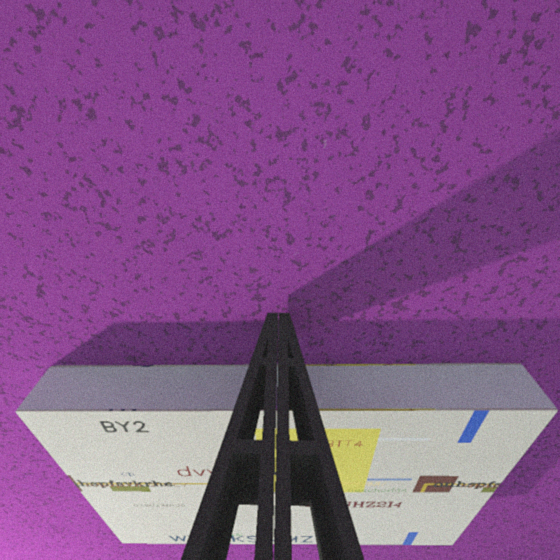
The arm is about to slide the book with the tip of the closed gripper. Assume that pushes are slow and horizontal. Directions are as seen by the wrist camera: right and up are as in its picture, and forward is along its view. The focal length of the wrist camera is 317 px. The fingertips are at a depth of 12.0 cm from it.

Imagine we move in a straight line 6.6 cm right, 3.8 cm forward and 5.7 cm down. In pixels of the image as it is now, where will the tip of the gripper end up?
(411, 433)

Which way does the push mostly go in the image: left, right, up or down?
right

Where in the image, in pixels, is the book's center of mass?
(284, 469)

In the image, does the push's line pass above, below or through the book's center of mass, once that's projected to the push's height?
Above it

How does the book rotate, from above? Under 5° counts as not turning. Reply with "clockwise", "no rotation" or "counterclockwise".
clockwise
